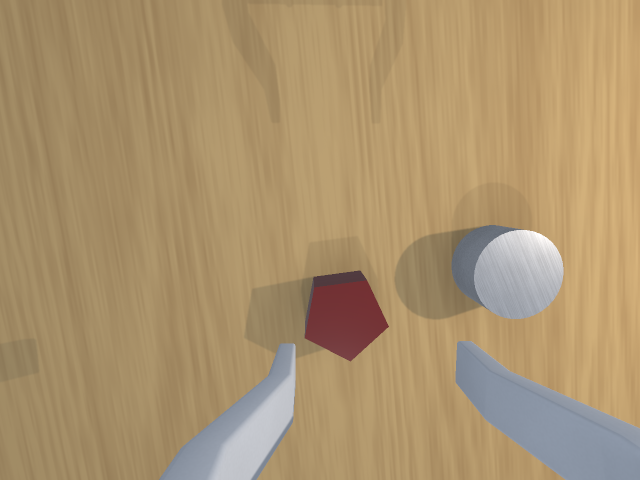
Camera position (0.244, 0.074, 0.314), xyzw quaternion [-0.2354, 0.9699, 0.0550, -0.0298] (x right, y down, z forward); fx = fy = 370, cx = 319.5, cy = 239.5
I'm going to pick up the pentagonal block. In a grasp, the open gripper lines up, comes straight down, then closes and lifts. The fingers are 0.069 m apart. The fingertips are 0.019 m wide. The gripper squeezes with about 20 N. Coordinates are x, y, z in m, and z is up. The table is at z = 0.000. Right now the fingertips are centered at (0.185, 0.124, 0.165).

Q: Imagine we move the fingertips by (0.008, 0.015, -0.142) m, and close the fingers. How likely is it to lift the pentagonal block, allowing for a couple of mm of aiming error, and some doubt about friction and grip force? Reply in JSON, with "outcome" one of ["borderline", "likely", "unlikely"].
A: {"outcome": "unlikely"}

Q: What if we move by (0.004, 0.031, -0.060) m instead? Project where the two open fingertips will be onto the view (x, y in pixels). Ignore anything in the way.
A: (269, 360) and (384, 358)

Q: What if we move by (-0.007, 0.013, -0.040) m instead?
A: (299, 358) and (426, 356)

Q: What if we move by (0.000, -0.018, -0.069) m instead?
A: (313, 287) and (426, 286)

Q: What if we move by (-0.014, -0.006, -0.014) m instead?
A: (328, 353) and (475, 351)

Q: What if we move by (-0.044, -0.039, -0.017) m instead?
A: (417, 316) and (561, 315)

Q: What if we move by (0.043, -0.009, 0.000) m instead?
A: (213, 301) and (379, 300)

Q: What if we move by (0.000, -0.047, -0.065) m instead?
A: (335, 246) and (451, 245)
